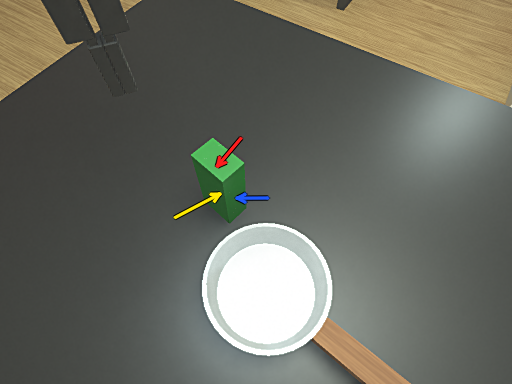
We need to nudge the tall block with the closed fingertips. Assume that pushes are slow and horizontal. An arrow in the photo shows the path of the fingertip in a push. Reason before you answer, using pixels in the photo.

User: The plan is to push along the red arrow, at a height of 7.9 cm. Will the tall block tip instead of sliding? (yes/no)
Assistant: Center of mass: (221, 184)
Path: (240, 138) to (217, 165)
The push is 7.9 cm up, and the edge of the base is 1.4 cm past the center of mass.
Tipping takes table friction over about 0.2, and most tables have more.
Answer: yes
